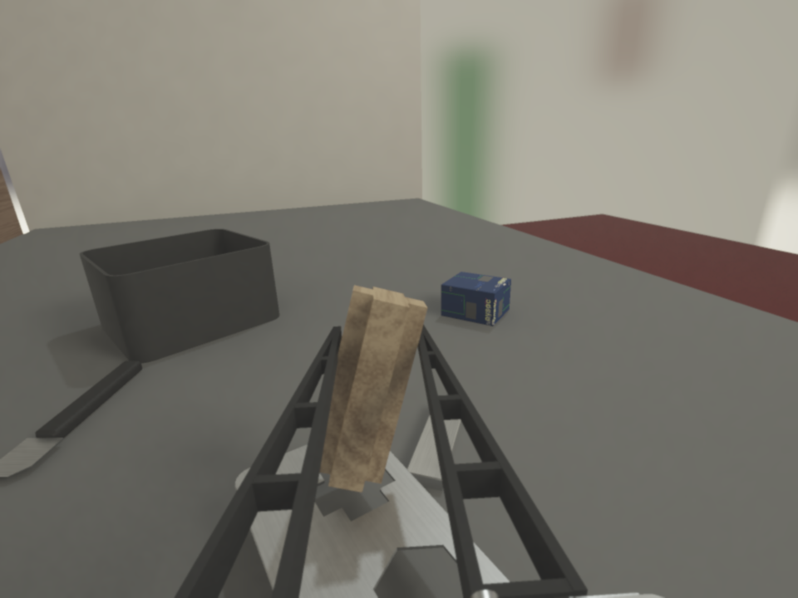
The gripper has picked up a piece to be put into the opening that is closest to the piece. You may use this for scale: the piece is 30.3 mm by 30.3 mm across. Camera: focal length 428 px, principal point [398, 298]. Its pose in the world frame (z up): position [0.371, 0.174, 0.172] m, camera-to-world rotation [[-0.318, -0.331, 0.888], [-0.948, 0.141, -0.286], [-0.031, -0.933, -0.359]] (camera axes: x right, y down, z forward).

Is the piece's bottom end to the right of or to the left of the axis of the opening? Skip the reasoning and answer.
left
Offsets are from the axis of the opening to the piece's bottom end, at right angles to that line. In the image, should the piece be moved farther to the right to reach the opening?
Yes
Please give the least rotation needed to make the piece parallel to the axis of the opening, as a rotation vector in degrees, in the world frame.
[-19, -6, 0]
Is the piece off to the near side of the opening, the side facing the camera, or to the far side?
far
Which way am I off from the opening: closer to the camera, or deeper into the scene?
Deeper into the scene.
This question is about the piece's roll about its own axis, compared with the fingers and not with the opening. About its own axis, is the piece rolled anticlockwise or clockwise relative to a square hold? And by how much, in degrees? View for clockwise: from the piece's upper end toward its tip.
anticlockwise, 2°
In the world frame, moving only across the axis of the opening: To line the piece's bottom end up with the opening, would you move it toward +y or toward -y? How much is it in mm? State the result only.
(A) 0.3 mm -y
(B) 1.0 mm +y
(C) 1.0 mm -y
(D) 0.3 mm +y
C
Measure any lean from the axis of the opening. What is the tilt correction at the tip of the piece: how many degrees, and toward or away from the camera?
9° away from the camera
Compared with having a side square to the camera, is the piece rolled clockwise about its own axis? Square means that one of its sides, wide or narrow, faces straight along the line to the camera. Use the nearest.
no
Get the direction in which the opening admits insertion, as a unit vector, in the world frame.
[0.00, 0.00, -1.00]
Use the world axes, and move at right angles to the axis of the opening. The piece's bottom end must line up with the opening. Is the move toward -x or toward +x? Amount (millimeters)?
-x, 2.2 mm
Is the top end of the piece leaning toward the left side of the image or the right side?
Right side
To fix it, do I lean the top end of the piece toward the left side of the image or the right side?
Left side
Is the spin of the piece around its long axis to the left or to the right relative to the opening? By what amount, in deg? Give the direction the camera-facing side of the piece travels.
left, 30°
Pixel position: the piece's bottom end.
[347, 468]
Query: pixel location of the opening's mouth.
[351, 484]
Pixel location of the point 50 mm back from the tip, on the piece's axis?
[373, 361]
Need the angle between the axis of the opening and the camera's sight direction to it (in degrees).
46°
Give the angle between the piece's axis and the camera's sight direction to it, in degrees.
58°
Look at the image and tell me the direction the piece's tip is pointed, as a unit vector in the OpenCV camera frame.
[-0.24, 0.96, 0.16]
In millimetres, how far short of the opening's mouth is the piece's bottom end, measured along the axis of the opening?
7.6 mm
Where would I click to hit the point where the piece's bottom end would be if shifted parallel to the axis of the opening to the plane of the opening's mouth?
[348, 481]
